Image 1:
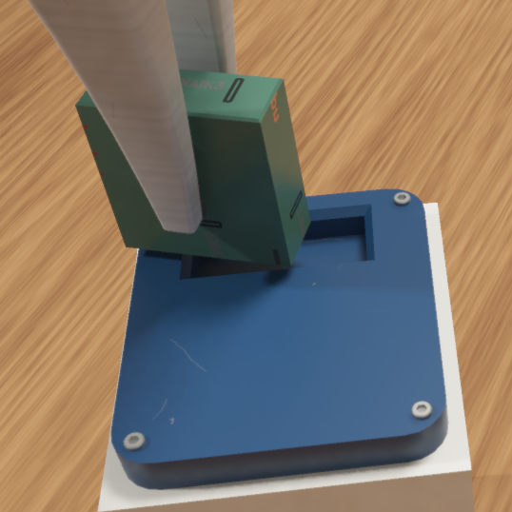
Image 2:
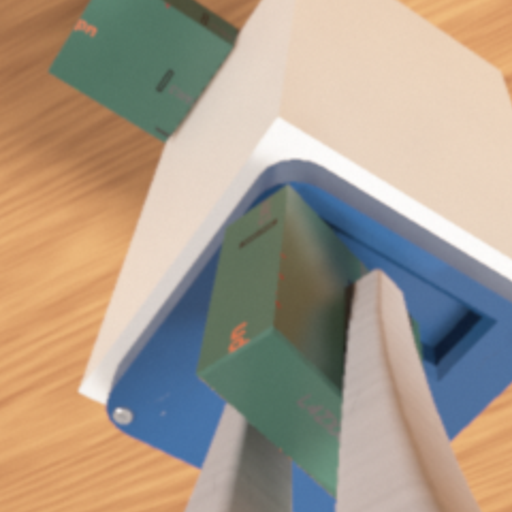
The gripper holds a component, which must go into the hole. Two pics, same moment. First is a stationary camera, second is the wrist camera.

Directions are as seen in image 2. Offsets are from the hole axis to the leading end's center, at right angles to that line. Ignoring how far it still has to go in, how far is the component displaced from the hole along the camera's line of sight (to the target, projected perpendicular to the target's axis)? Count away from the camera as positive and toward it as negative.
-8.7 mm
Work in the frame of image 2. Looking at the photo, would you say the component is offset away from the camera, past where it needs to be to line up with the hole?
No
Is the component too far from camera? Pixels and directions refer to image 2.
No
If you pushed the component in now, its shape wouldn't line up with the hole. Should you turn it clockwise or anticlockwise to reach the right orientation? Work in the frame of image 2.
Turn it anticlockwise.
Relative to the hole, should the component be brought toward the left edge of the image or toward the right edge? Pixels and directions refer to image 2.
It should be brought toward the right edge.
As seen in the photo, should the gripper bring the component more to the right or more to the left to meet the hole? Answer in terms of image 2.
It should bring it more to the right.
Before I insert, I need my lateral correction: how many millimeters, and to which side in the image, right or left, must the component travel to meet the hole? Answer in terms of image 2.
10.9 mm, right
